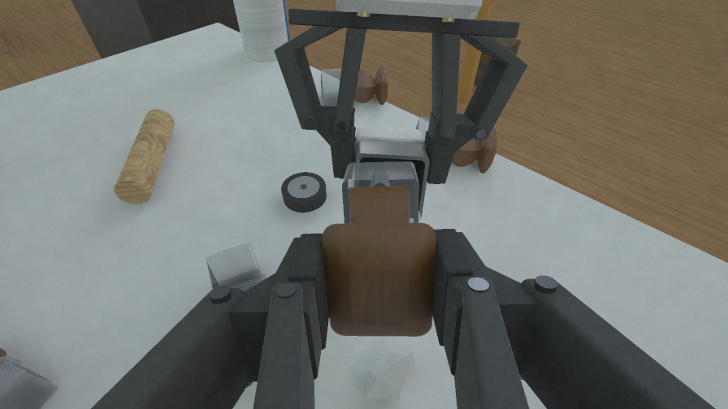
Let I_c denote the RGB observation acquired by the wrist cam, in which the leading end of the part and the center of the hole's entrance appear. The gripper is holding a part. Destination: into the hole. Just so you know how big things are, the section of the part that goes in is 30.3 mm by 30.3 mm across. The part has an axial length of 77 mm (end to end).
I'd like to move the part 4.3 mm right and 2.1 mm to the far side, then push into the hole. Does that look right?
Not yet. Swing the part's back end 2 degrees to the far side, pivoting on its leading end. Roll it 5 degrees clockwise, as seen from its back end. Then make that move, and push it straight in.
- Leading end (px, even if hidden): (381, 192)
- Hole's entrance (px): (390, 188)
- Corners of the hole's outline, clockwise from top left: (359, 156), (425, 160), (417, 218), (356, 215)
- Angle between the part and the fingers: 4 degrees
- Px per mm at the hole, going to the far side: 1.9
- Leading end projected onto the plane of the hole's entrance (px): (380, 185)
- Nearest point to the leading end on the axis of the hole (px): (390, 195)
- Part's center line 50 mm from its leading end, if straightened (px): (384, 252)
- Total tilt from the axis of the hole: 3 degrees
